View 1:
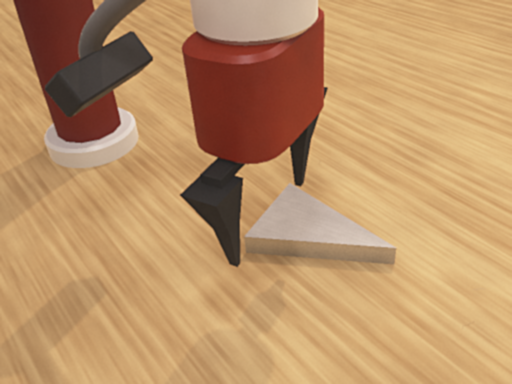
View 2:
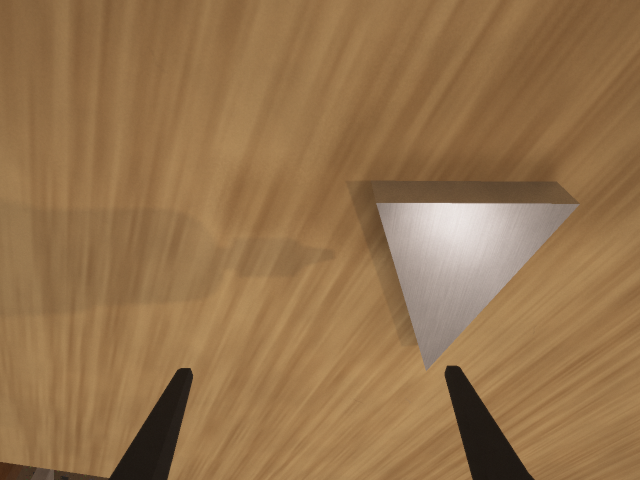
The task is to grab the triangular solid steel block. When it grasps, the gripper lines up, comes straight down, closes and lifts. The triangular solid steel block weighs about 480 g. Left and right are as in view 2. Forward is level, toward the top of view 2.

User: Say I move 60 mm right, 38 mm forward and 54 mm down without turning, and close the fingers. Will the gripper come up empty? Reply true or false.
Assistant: true

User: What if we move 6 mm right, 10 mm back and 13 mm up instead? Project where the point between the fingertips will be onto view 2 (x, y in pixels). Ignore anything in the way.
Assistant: [339, 426]

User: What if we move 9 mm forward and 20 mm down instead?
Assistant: [318, 304]

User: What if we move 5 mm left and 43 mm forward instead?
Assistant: [298, 271]

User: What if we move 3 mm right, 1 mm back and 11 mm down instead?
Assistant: [327, 343]

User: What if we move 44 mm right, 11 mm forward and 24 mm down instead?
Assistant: [444, 290]

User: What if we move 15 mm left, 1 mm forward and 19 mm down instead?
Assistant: [277, 321]

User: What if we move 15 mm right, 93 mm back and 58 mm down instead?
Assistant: [344, 375]

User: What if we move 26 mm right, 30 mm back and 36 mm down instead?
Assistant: [377, 337]
